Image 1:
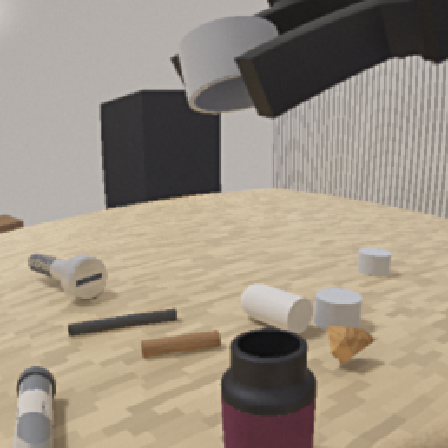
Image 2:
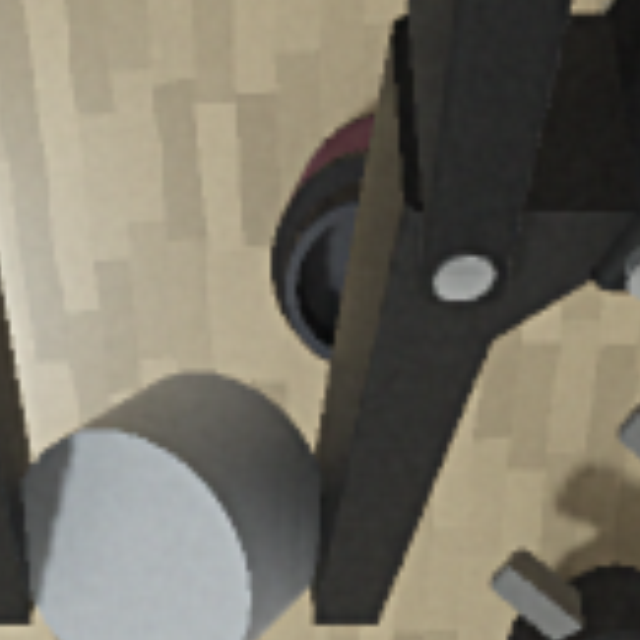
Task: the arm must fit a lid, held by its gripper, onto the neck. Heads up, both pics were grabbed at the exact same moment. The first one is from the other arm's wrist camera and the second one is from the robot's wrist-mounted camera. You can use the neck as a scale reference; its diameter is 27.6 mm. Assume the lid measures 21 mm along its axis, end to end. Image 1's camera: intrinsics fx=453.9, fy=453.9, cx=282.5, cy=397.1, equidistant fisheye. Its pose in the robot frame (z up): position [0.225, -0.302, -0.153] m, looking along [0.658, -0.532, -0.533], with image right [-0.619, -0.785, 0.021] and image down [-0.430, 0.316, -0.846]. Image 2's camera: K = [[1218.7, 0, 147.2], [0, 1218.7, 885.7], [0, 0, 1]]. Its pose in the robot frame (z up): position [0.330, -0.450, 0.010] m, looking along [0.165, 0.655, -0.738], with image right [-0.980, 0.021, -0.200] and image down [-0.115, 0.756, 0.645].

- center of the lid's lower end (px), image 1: (239, 94)
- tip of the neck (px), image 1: (268, 343)
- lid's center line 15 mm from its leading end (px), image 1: (230, 55)
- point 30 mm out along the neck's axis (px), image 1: (269, 260)
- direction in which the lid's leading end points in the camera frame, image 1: [0.20, 0.94, 0.28]
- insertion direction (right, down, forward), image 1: [-0.02, 0.85, 0.53]
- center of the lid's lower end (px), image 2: (214, 502)
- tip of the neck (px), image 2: (360, 287)
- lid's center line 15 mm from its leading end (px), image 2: (153, 550)
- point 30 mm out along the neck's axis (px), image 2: (347, 341)
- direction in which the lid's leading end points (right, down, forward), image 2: [0.52, -0.58, 0.63]
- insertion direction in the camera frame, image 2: [0.20, -0.64, 0.74]
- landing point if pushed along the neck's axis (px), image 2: (290, 306)
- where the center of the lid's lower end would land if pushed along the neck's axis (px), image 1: (241, 334)

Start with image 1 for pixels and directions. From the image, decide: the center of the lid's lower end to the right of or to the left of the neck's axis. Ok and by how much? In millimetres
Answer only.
10 mm left

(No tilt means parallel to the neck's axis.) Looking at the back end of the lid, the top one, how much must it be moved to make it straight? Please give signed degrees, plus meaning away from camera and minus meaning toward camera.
-16°

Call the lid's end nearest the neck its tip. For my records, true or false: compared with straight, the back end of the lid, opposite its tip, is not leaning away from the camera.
False

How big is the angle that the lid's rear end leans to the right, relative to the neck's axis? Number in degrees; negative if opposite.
-12

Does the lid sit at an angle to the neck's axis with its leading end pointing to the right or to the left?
right

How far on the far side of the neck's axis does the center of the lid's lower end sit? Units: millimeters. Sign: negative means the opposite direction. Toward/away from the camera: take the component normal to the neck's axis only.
8

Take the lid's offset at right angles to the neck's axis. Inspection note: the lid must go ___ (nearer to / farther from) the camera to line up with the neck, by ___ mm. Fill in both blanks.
Nearer to, 8 mm
